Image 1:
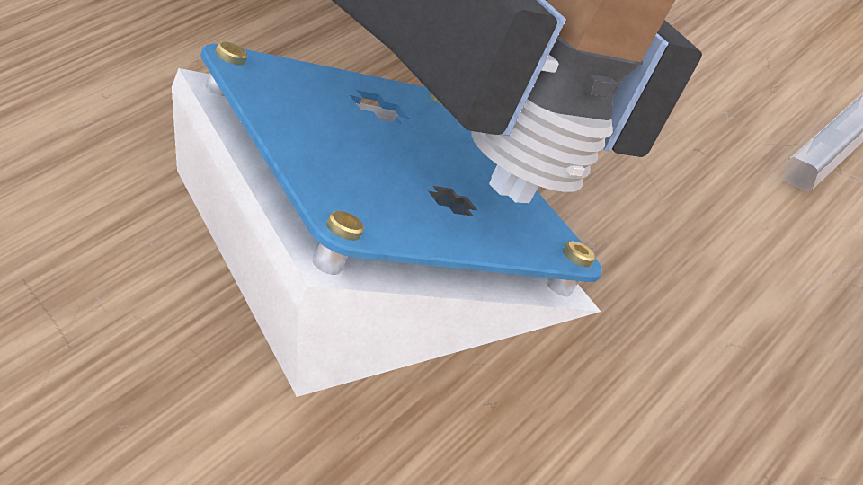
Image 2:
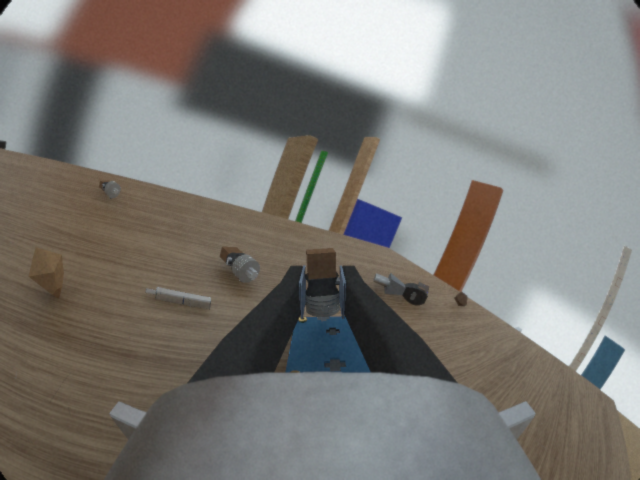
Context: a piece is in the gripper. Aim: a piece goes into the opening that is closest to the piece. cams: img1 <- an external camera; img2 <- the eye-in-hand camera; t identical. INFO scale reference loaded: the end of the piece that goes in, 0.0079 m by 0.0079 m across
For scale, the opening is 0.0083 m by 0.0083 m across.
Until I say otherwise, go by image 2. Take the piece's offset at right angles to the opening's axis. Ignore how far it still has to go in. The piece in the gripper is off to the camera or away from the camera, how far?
Away from the camera, 5.5 mm.
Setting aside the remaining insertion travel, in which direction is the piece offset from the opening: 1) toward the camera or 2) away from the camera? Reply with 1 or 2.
2
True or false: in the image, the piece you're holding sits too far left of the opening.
True
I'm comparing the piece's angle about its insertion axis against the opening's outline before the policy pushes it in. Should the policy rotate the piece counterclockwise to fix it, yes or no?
No.
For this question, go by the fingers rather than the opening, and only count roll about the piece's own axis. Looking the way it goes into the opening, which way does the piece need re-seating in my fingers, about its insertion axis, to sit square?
Clockwise
